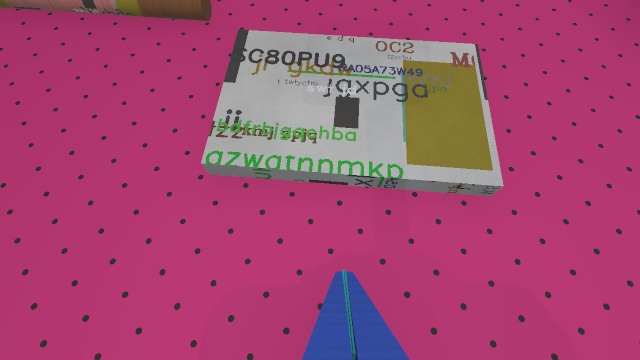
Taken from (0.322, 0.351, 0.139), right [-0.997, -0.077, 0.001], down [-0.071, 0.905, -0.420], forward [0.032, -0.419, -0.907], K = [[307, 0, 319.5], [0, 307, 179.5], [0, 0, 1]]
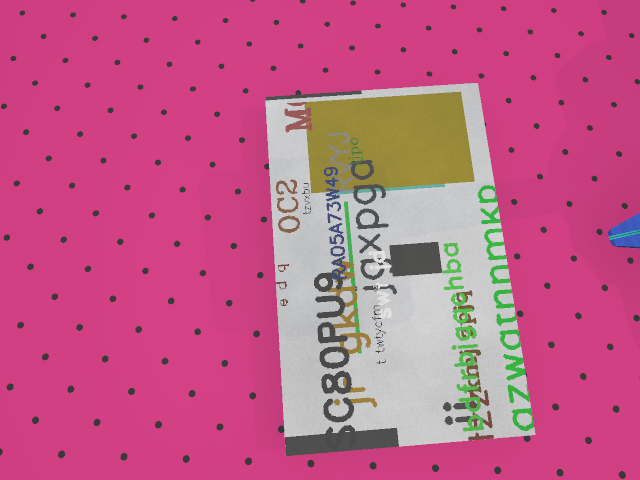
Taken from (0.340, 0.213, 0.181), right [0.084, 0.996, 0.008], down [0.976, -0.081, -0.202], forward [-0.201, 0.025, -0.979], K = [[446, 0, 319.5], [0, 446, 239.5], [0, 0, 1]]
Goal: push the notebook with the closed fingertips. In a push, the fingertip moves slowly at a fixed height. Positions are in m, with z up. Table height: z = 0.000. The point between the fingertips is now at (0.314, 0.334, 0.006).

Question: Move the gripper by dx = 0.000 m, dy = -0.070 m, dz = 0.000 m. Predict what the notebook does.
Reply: It slides along with almost no turn.
